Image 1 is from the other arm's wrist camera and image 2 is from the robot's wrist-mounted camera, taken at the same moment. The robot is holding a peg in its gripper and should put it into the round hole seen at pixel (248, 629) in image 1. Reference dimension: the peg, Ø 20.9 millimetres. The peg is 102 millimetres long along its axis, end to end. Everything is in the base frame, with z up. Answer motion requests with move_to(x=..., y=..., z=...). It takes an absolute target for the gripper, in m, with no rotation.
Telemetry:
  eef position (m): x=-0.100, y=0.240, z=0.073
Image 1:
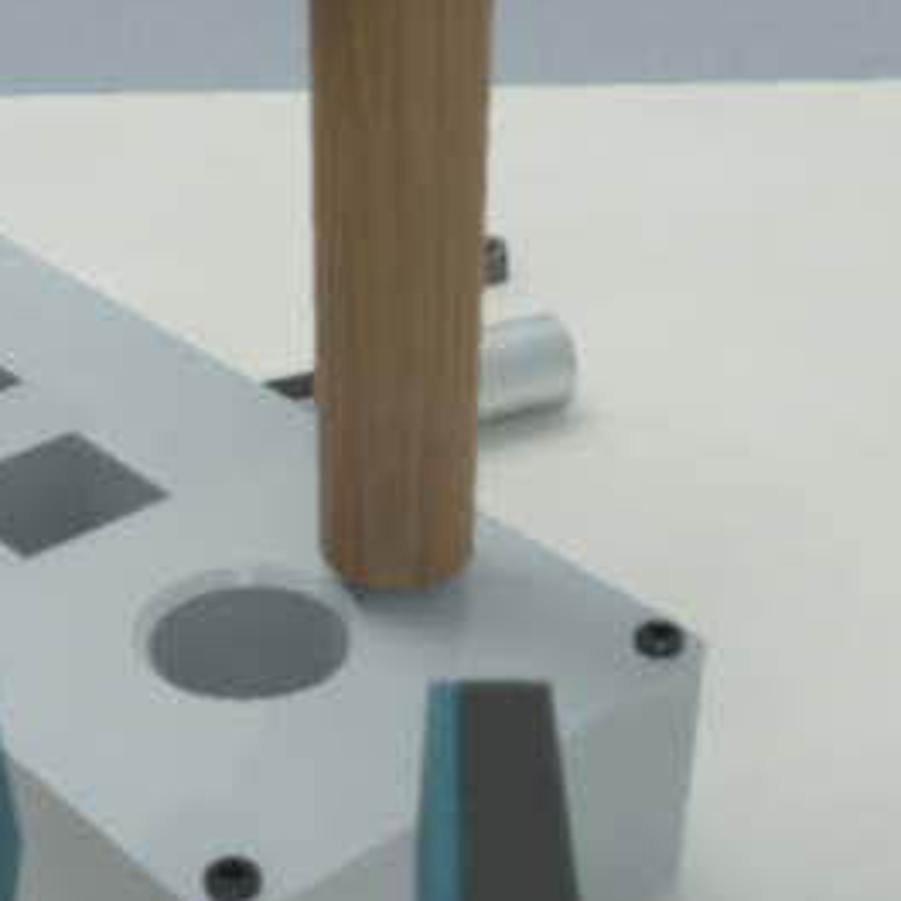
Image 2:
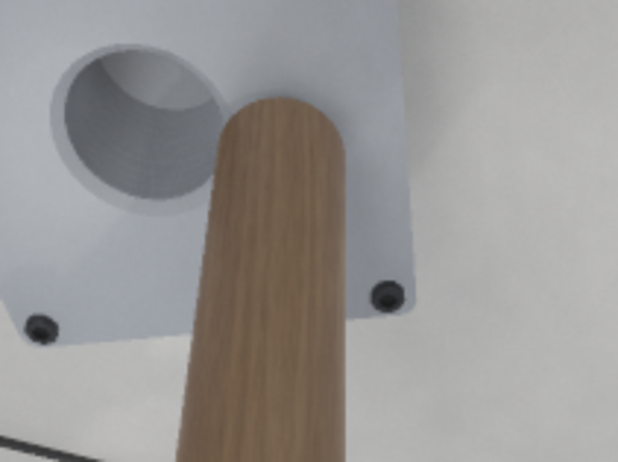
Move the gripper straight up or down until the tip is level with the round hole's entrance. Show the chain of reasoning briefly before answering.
Now at x=-0.100, y=0.240, z=0.073
Move by x=0.000, y=0.000, z=-0.004
x: -0.100 + 0.000 = -0.100
y: 0.240 + 0.000 = 0.240
z: 0.073 - 0.004 = 0.069
=> move_to(x=-0.100, y=0.240, z=0.069)
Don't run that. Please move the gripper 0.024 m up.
move_to(x=-0.100, y=0.240, z=0.097)
